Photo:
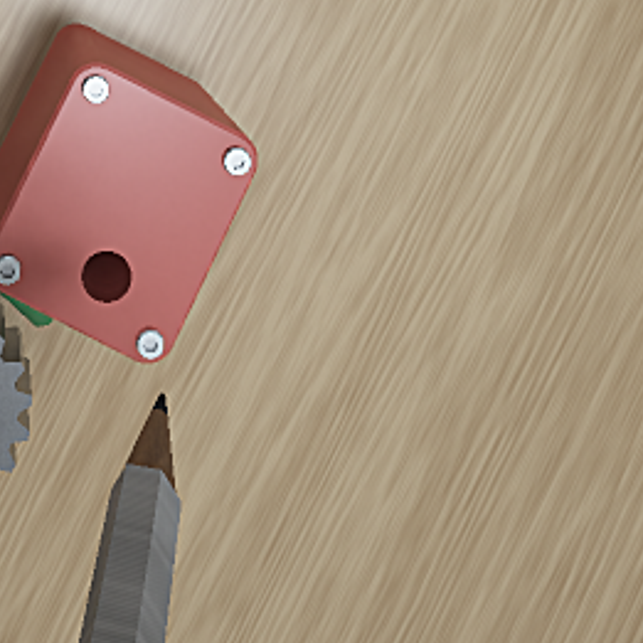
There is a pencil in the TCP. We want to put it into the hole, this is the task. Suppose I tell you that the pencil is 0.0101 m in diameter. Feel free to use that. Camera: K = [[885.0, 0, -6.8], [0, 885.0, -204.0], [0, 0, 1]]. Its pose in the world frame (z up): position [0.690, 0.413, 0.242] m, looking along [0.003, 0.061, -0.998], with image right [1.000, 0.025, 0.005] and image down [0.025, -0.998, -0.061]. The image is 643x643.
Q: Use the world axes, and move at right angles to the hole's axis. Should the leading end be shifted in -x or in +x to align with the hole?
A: -x

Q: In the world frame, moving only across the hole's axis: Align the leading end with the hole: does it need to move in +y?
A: No

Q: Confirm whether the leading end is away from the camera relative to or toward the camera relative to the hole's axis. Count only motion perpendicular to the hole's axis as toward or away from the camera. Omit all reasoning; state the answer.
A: Toward

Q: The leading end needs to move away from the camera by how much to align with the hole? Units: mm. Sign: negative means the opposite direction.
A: 0.8

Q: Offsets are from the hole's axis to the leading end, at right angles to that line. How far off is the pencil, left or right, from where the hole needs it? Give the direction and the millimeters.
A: 3.7 mm right

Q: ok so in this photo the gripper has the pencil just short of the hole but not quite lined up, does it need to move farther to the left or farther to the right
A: farther to the left

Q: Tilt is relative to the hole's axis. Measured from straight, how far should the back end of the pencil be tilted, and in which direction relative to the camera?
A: 4°, toward the camera

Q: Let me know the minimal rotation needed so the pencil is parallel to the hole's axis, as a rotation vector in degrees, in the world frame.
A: [-9, 18, 0]

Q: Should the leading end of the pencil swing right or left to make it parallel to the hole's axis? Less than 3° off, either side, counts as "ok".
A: Left

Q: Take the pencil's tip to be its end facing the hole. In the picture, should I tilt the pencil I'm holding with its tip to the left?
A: Yes

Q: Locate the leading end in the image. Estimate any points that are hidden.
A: (162, 395)

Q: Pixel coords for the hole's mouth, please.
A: (106, 276)

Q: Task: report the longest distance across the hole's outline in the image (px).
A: 52 px

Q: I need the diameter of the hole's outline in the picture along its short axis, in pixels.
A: 50 px

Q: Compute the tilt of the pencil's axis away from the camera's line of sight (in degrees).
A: 40°

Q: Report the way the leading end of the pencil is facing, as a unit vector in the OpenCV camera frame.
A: [0.30, -0.09, 0.95]

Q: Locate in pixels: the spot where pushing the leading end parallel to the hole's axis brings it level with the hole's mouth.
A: (121, 267)
